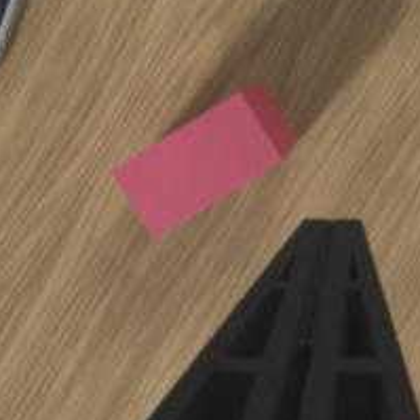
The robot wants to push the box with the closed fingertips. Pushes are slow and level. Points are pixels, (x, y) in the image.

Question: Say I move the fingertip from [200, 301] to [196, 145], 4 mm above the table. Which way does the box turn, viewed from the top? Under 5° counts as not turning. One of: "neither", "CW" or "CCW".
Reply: CW

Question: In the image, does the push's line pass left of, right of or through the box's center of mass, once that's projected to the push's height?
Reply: Left of it

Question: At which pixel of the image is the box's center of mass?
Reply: [212, 155]

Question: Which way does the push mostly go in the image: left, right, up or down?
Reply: up
